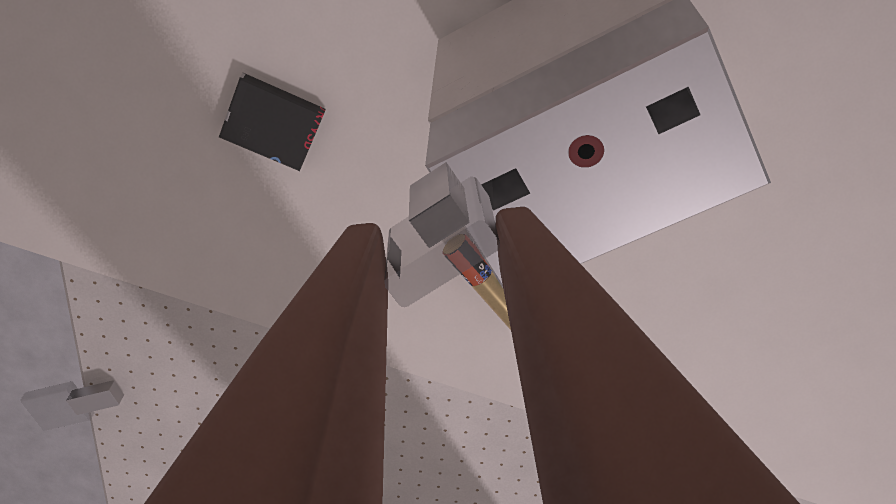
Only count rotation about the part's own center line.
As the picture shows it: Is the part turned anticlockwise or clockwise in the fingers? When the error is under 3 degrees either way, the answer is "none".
Anticlockwise

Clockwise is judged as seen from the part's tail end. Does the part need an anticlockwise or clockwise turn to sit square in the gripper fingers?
Clockwise

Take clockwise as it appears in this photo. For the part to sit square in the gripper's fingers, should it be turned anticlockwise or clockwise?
Clockwise

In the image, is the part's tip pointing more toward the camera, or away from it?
Away

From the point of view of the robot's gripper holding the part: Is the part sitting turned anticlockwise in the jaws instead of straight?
Yes
